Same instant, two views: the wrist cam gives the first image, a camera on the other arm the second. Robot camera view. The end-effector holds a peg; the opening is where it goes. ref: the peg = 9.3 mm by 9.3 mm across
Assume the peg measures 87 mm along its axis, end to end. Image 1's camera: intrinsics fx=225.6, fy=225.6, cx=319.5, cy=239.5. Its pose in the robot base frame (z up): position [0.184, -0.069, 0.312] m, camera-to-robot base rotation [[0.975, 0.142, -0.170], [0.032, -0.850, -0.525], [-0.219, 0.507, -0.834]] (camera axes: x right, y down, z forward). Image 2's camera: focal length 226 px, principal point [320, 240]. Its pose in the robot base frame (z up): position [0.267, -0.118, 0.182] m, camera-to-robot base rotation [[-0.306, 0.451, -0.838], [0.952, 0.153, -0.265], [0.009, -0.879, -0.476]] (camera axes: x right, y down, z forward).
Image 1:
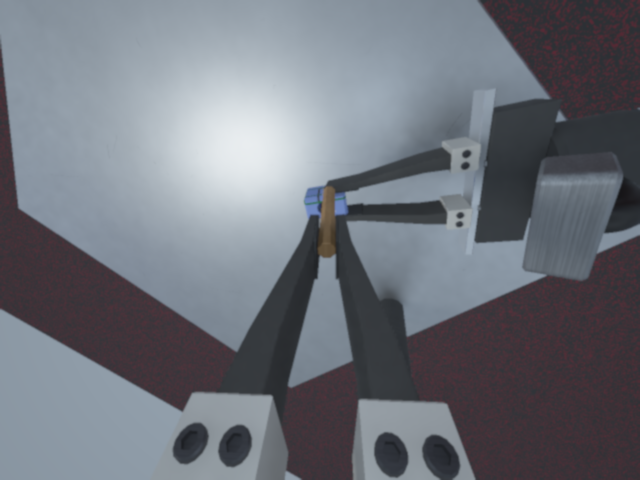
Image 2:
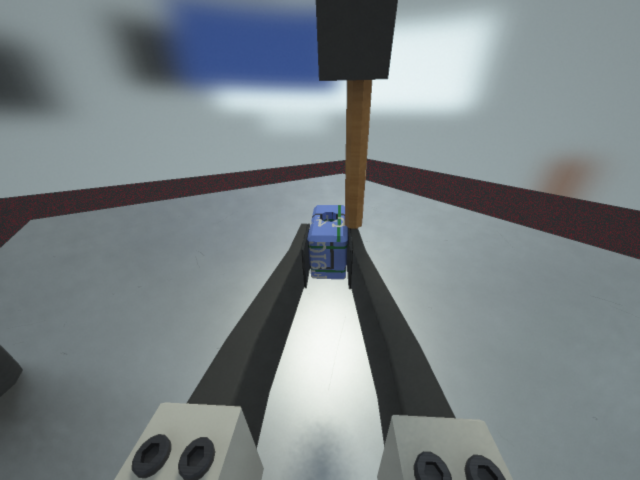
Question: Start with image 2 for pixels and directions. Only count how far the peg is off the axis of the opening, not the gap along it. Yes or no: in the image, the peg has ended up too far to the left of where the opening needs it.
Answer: No
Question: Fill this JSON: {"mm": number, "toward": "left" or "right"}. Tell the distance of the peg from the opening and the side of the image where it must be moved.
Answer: {"mm": 13.9, "toward": "left"}
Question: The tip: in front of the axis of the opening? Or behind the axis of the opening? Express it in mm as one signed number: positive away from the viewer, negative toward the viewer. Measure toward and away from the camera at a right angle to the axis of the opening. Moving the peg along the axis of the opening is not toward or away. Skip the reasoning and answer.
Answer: -7.8
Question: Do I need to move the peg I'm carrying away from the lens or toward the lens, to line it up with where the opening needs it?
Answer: I need to move it away from the lens.
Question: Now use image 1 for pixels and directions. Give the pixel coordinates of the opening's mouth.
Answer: [323, 208]
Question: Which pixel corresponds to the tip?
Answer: [329, 191]
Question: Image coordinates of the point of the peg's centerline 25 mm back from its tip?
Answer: [328, 203]
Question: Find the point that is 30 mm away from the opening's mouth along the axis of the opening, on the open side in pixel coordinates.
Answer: [321, 223]
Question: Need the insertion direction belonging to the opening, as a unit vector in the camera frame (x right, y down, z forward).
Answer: [0.05, -0.52, 0.85]
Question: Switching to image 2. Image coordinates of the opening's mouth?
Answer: [328, 216]
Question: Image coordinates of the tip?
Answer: [353, 224]
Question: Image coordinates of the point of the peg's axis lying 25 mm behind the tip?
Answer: [355, 180]
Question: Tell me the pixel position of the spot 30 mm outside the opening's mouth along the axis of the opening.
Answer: [327, 165]
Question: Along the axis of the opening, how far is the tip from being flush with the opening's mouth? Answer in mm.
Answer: 0.2 mm
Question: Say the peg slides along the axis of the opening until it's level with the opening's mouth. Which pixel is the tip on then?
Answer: [353, 224]
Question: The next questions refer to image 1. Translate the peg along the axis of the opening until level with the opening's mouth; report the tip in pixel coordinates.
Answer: [329, 191]
